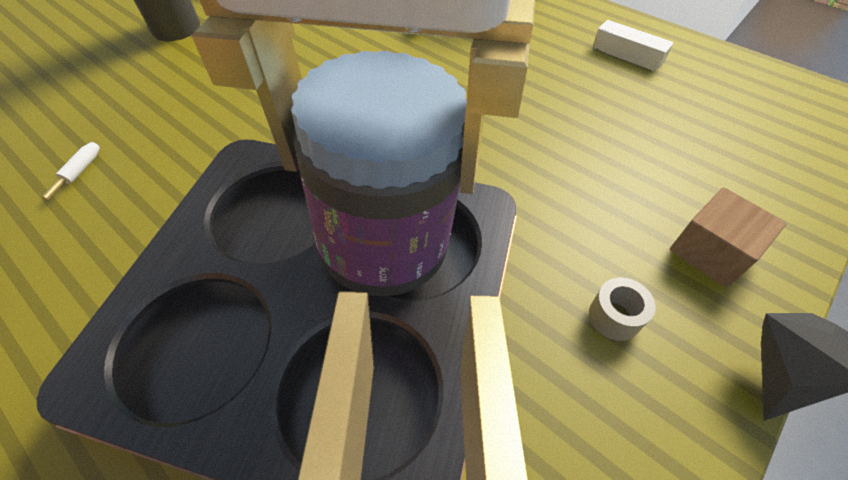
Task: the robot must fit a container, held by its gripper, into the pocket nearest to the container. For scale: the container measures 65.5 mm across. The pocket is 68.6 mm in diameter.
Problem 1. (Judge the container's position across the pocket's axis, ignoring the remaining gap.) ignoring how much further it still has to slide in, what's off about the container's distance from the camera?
it's too close
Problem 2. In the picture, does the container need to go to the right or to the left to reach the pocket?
It needs to go to the right.
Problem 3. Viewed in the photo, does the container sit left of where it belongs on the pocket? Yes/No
Yes
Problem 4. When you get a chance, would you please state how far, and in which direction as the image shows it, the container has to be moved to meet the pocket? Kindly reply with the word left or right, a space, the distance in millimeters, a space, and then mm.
right 14.8 mm
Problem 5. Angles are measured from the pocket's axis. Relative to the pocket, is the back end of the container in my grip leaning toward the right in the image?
Yes
